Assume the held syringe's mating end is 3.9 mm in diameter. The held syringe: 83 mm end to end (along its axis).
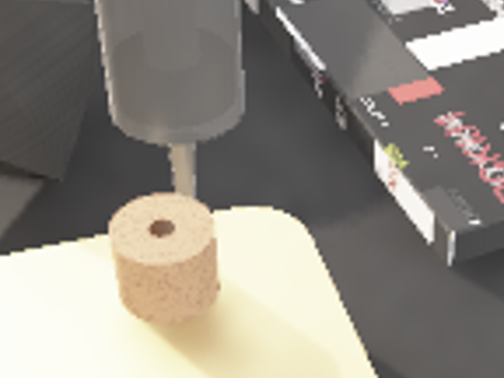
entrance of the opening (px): (162, 228)
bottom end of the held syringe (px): (186, 196)
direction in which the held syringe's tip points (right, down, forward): [0.00, 0.69, 0.73]
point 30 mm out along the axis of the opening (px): (141, 63)
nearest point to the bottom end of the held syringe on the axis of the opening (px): (158, 198)
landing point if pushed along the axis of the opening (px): (189, 226)
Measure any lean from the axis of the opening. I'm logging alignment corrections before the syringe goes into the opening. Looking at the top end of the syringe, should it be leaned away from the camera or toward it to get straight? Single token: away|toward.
toward
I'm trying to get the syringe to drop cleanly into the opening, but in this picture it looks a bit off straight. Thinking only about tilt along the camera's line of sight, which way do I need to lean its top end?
Toward the camera
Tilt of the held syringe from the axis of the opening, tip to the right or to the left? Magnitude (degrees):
0°
